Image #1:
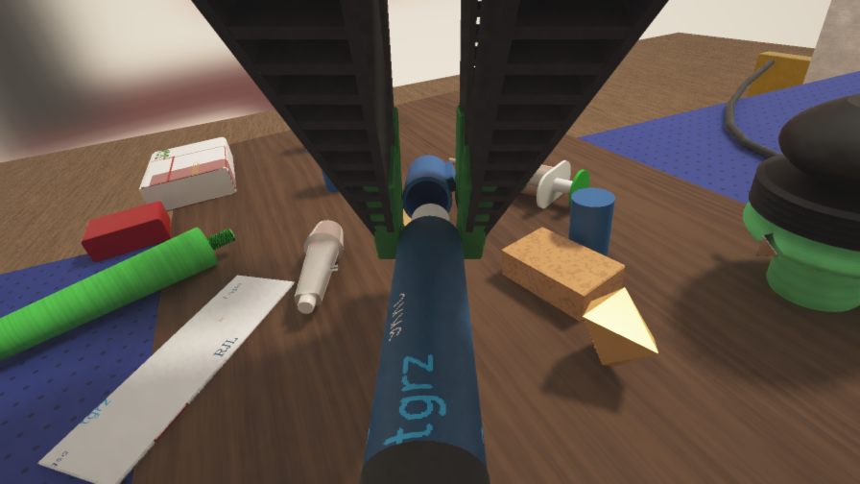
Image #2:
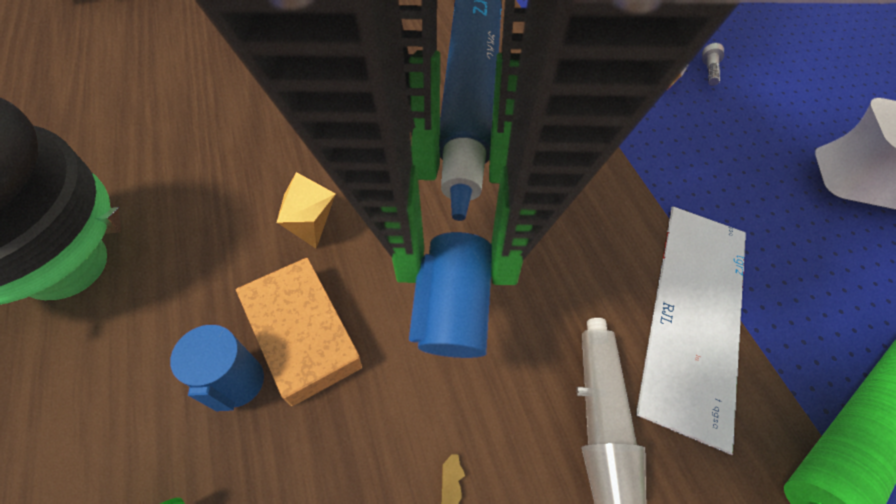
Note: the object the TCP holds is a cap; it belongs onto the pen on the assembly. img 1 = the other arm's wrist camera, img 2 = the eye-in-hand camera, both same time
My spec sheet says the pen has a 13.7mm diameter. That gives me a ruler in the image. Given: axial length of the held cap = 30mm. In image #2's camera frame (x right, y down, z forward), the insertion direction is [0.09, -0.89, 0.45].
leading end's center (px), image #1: (427, 201)
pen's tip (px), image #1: (430, 208)
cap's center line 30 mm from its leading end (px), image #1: (428, 176)
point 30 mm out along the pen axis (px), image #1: (431, 177)
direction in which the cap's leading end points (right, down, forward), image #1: [-0.02, 0.43, -0.90]
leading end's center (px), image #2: (461, 245)
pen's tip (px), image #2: (458, 217)
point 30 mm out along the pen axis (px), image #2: (449, 314)
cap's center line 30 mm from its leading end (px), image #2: (452, 349)
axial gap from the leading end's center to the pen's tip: 8.7 mm
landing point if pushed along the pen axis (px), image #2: (463, 219)
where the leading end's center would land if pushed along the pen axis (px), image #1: (426, 211)
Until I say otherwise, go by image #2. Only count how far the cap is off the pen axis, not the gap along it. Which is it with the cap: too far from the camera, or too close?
Too far from the camera, 0.9 mm.
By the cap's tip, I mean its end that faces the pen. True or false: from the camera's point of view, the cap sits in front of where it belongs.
False
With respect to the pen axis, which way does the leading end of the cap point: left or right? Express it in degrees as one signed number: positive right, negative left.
0.1
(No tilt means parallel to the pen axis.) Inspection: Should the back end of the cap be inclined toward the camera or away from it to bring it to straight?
The back end should be inclined 3.4° toward the camera.
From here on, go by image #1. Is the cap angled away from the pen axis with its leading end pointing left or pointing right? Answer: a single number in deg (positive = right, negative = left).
-0.4
